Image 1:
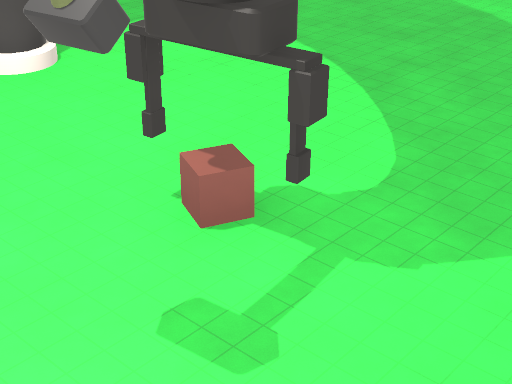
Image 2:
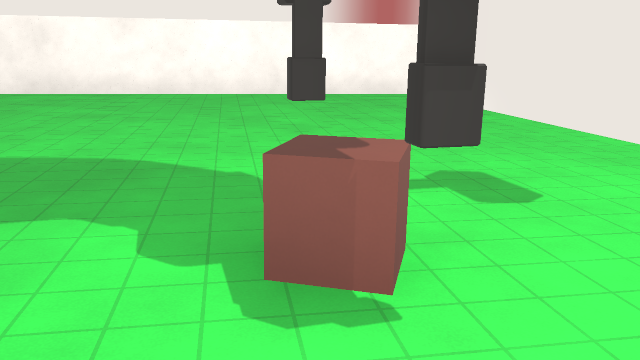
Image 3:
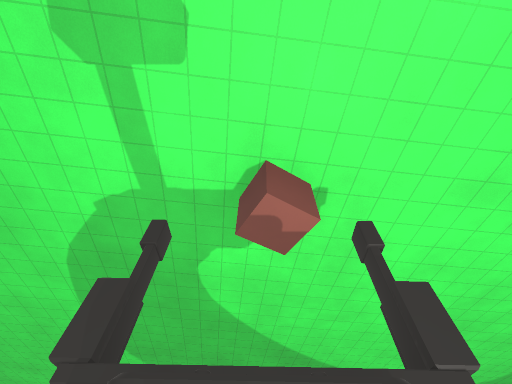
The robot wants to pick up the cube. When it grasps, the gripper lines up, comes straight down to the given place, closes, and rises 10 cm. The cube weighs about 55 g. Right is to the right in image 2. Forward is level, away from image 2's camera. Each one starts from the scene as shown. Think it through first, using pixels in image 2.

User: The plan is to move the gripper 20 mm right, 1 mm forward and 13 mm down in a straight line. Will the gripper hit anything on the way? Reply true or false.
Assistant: Path of the gripper's tip: (352, 114) to (411, 153)
Height above the table: 48 mm to 35 mm
Nothing is in the way.
Answer: false

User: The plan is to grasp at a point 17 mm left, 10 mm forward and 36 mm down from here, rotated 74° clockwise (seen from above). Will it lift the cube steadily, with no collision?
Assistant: Open fingertips: (152, 233) and (411, 189)
Their height above the table: 13 mm
Way in: clear.
The fingers overlap it by 27 mm from their tips.
They meet a corner or a slope.
That's too steep for friction to hold.
Answer: No.

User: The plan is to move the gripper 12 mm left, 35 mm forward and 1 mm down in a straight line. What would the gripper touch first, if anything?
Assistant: Path of the gripper's tip: (352, 114) to (316, 106)
Height above the table: 48 mm to 47 mm
Nothing is in the way.
Answer: Nothing

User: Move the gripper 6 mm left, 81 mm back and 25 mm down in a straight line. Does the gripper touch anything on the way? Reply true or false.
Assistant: Path of the gripper's tip: (352, 114) to (343, 289)
Height above the table: 48 mm to 23 mm
After 43 mm, a finger hits the cube at (301, 134).
Answer: true

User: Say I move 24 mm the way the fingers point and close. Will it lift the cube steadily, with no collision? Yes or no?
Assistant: Open fingertips: (308, 155) and (426, 236)
Their height above the table: 24 mm
Way in: clear.
The fingers overlap it by 15 mm from their tips.
Width at the pads: 46 mm
Once gripped, the pads press on it about 10° from head-on.
Weight: about 55 g
Center of mass: (341, 206), 8 mm horizontally from the middle of where it's gripped
The pads can hold that.
Answer: Yes

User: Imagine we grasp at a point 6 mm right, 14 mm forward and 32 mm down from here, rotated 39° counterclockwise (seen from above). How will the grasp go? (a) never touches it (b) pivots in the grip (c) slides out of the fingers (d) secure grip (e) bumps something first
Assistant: Open fingertips: (254, 176) and (514, 223)
Their height above the table: 16 mm
Way in: clear.
The fingers overlap it by 23 mm from their tips.
They meet a corner or a slope.
That's too steep for friction to hold.
Answer: c

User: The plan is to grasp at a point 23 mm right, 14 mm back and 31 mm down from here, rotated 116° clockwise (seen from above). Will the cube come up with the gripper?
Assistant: Open fingertips: (260, 205) and (604, 226)
Their height above the table: 18 mm
Way in: clear.
The fingers overlap it by 22 mm from their tips.
Width at the pads: 39 mm
Once gripped, the pads press on it head-on.
Weight: about 55 g
Center of mass: (341, 206), 2 mm horizontally from the middle of where it's gripped
The pads can hold that.
Answer: Yes

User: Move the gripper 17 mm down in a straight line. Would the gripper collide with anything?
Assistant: Path of the gripper's tip: (352, 114) to (351, 164)
Height above the table: 48 mm to 31 mm
Nothing is in the way.
Answer: No
